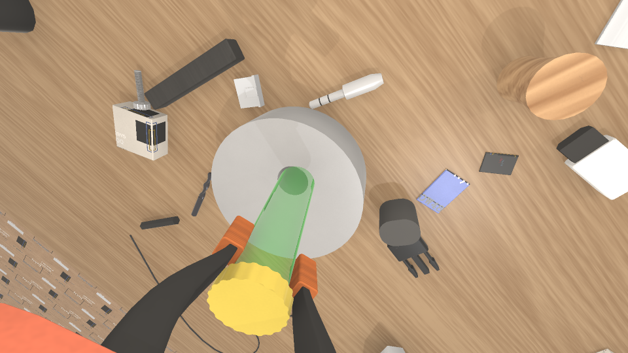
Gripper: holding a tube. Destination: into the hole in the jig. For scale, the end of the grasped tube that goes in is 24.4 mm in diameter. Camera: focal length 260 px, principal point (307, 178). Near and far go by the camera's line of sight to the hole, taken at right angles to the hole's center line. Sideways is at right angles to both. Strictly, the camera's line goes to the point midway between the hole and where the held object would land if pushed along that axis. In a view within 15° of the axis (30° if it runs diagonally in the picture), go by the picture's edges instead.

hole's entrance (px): (292, 181)
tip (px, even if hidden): (297, 181)
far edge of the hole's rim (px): (285, 192)
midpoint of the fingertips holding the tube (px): (272, 246)
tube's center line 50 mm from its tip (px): (279, 226)
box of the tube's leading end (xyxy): [281, 167, 312, 195]
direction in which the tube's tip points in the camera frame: [0.15, -0.45, 0.88]
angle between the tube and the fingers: 15 deg
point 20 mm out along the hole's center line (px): (284, 193)
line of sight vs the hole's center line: 32 deg
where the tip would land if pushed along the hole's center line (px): (304, 170)

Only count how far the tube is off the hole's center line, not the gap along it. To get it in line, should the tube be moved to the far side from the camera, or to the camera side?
To the far side from the camera, 14 mm.

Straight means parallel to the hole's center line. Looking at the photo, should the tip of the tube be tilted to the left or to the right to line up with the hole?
To the right.

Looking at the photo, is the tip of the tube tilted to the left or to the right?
To the left.
